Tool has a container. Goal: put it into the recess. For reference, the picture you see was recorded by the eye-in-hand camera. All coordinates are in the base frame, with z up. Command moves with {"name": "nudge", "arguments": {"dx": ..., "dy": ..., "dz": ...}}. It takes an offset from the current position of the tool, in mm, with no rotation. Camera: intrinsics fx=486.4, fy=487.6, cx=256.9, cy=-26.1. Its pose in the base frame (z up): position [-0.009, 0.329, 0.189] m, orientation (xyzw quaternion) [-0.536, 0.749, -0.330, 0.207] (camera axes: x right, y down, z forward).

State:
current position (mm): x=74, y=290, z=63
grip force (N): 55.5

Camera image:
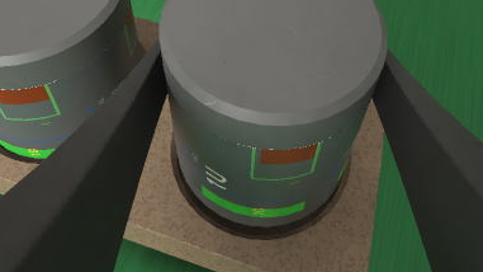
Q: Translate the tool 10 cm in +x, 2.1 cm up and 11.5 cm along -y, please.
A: {"name": "nudge", "arguments": {"dx": 100, "dy": -115, "dz": 21}}
